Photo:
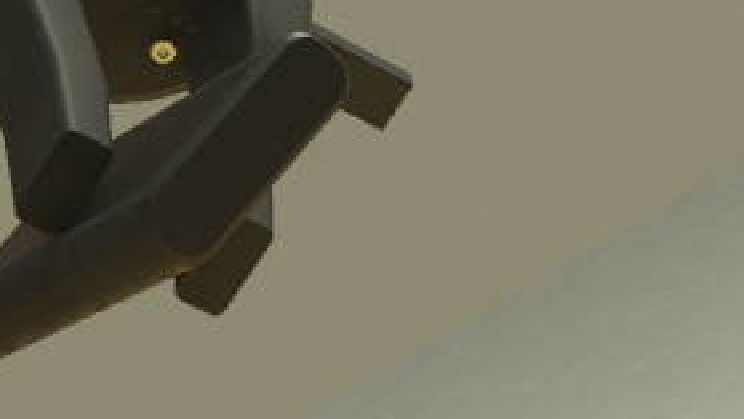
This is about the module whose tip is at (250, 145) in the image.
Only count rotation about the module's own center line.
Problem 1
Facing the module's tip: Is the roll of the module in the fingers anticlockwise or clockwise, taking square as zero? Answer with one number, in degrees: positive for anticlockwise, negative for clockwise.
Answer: -20
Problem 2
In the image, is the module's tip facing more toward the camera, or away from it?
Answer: toward
